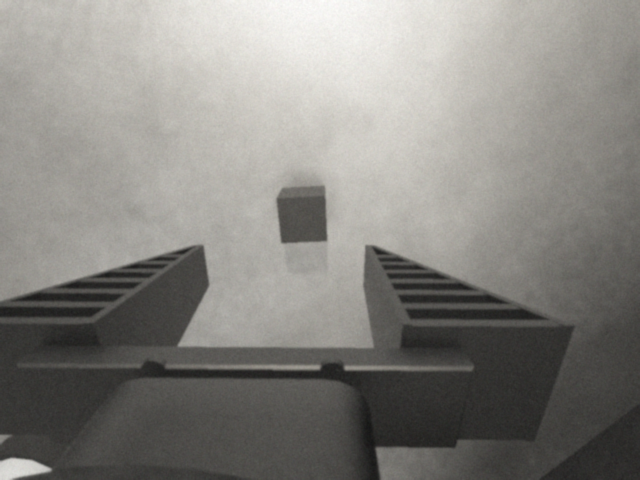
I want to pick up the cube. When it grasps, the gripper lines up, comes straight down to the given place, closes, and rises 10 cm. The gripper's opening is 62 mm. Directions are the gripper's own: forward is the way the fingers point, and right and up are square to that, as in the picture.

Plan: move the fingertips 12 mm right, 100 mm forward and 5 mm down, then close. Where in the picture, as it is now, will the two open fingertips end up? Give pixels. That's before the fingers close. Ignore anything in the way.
[275, 208] and [364, 208]

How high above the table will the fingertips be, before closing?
6 mm

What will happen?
It's held firmly, and lifts cleanly.

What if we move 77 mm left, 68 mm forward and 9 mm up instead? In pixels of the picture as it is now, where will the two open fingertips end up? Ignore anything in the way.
[114, 199] and [219, 199]

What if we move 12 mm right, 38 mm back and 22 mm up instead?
[189, 255] and [431, 256]
